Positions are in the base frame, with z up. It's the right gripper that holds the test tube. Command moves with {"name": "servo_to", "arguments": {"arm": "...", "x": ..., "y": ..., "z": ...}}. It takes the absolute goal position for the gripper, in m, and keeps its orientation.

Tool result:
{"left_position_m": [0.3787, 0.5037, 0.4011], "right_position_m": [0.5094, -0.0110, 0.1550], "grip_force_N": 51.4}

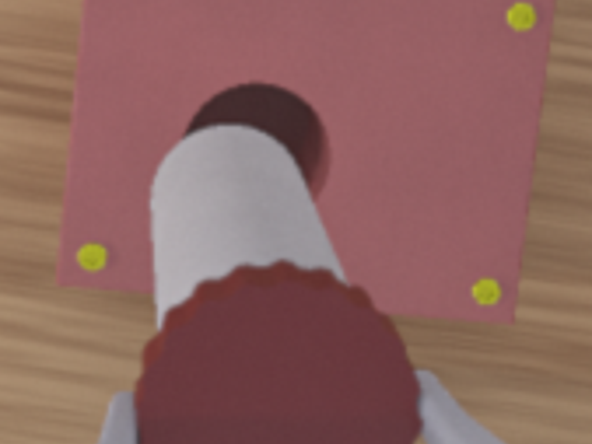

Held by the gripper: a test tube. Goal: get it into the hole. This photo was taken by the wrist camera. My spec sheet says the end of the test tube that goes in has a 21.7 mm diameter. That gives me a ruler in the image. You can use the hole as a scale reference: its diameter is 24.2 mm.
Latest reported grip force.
51.4 N

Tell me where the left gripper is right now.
[0.3787, 0.5037, 0.4011]
